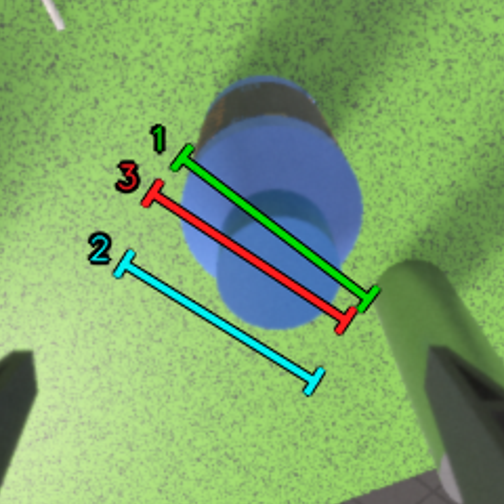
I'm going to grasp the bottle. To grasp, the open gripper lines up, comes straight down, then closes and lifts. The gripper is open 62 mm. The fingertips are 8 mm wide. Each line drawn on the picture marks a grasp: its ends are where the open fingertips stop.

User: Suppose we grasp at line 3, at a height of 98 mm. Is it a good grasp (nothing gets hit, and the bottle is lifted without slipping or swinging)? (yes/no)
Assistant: yes
